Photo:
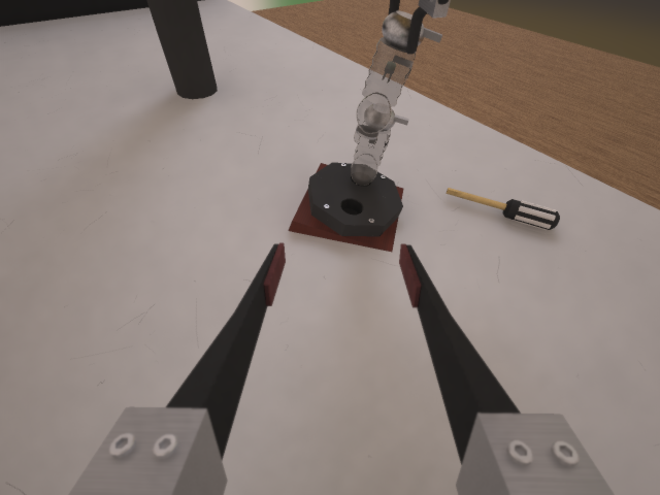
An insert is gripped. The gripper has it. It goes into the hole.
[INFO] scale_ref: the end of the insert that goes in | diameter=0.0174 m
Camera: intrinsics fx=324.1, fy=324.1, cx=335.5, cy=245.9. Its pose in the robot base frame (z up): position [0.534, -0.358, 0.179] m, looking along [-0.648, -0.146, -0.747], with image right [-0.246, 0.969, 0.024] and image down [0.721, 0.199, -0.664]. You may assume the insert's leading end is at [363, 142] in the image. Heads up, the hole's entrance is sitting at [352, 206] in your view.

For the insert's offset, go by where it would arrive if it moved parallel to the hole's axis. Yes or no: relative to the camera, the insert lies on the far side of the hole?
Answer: Yes
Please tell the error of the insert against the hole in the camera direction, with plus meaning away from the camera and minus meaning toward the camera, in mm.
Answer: +11.2 mm
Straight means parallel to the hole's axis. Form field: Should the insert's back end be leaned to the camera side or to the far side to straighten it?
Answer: The back end should be leaned 4° to the camera side.
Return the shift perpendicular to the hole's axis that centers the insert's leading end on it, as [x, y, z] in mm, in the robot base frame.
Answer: [11.0, 5.9, -0.9]
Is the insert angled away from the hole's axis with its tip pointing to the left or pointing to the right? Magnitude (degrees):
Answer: Left, 4°
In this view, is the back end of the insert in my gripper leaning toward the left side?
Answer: No
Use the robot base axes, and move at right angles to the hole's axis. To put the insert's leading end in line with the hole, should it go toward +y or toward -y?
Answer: +y
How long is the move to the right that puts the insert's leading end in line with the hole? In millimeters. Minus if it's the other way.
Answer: +5.6
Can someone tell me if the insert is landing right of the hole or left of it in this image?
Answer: It's landing left of it.
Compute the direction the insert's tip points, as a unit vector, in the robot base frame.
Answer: [0.08, -0.22, -0.97]
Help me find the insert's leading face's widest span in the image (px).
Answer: 20 px
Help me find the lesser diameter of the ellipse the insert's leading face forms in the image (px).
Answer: 9 px
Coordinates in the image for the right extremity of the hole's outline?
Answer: [362, 209]
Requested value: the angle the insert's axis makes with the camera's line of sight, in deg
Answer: 63°
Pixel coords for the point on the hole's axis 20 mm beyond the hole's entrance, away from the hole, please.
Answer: [357, 189]
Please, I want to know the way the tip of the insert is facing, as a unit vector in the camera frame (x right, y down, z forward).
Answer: [-0.26, 0.66, 0.71]
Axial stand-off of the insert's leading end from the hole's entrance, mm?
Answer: 56.6 mm
